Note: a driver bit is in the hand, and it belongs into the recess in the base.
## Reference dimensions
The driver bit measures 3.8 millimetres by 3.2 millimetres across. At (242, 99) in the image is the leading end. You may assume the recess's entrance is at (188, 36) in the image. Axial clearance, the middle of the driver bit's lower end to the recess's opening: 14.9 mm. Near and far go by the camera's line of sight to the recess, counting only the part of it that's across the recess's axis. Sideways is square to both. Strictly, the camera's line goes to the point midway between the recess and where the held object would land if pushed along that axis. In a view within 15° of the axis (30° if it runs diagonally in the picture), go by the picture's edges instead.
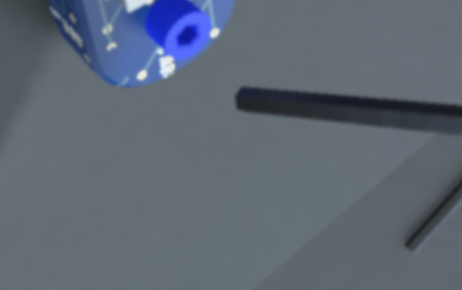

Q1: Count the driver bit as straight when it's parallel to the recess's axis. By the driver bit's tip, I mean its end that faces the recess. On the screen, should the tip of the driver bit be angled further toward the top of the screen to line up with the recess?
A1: Yes

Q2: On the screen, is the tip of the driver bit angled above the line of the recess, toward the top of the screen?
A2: No

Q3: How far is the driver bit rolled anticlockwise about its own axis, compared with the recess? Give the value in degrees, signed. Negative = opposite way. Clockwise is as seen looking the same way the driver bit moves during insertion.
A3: -21

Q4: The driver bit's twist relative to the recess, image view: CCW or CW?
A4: CW
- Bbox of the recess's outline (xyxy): [177, 25, 199, 46]
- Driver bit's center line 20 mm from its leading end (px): (363, 110)
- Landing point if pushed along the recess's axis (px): (180, 40)
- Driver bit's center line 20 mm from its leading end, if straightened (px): (338, 191)
